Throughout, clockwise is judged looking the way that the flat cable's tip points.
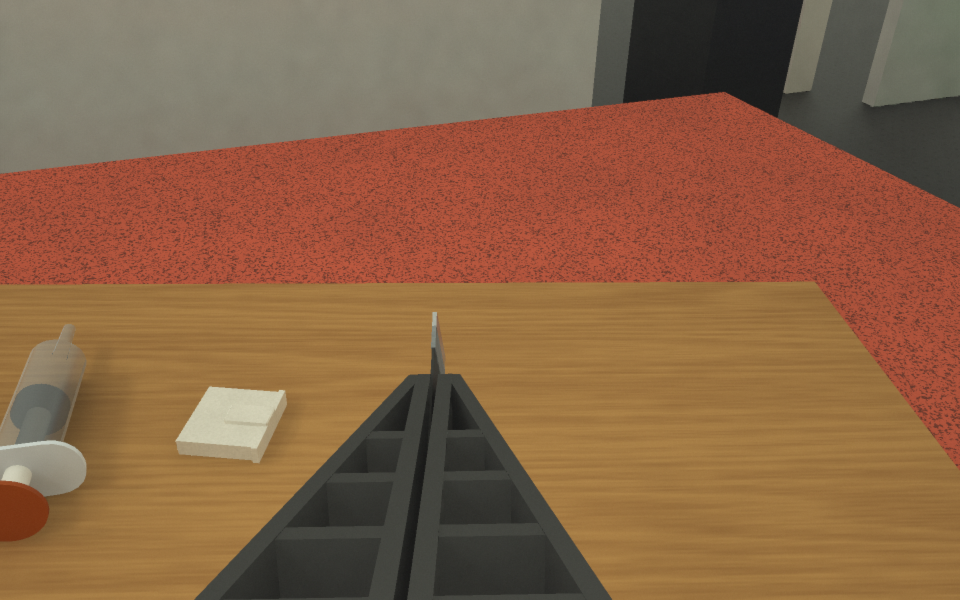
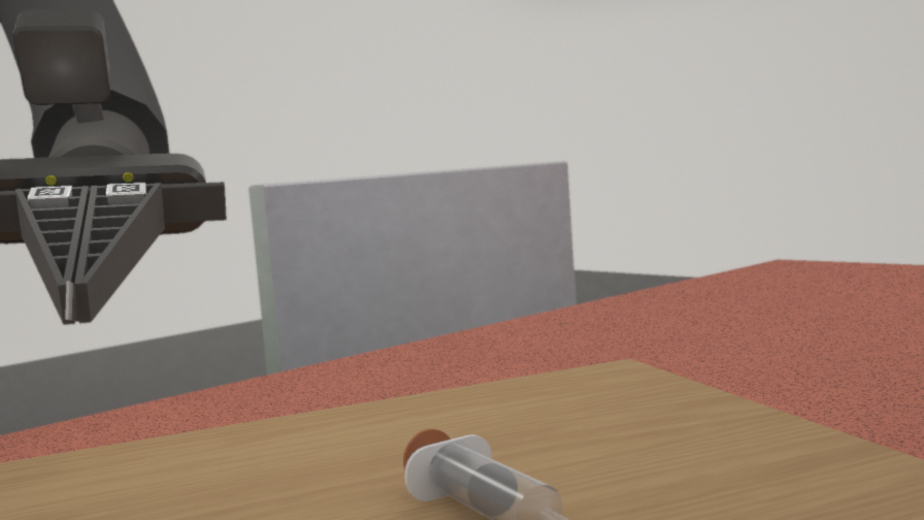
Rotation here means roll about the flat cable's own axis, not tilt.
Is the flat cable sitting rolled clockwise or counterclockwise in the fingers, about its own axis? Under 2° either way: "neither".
Counterclockwise

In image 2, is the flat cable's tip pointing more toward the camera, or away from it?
Toward
